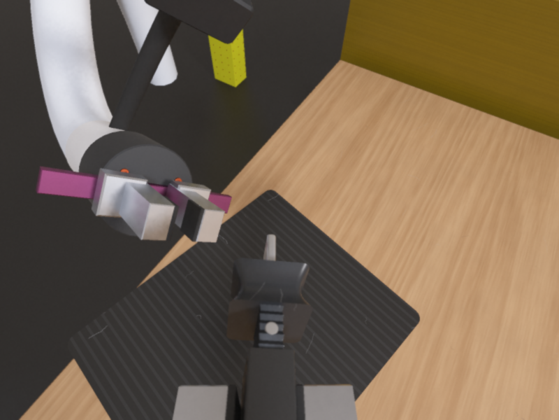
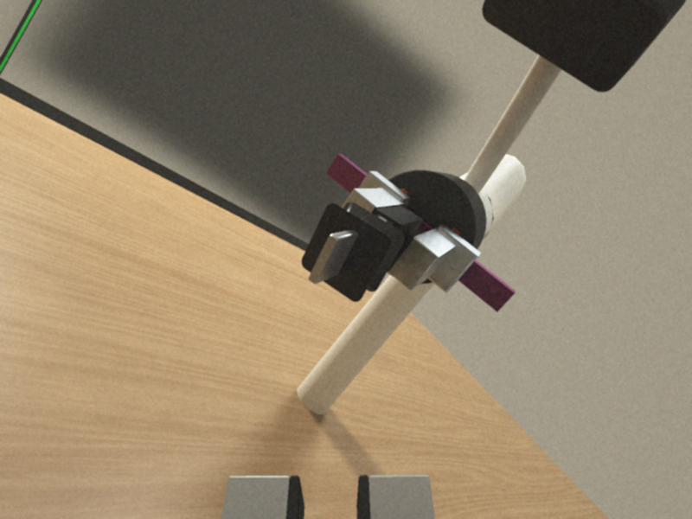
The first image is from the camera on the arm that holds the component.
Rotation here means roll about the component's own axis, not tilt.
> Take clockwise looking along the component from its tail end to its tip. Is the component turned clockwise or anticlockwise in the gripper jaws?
clockwise

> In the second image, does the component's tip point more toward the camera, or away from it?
toward

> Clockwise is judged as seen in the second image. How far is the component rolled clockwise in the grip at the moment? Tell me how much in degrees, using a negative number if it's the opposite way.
-8

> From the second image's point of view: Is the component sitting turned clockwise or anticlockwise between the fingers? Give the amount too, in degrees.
anticlockwise, 8 degrees

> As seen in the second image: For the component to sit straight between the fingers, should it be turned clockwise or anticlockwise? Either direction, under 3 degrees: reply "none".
clockwise
